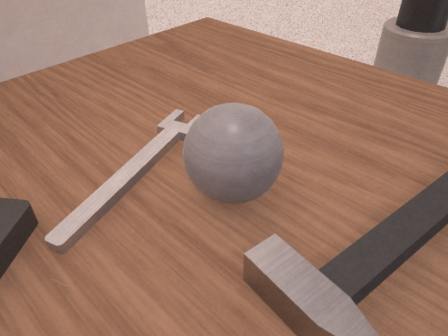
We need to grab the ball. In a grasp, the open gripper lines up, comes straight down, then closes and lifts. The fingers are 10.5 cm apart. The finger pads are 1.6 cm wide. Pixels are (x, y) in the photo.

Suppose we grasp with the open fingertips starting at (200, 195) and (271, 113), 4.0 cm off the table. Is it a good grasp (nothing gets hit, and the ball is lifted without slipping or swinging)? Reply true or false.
true
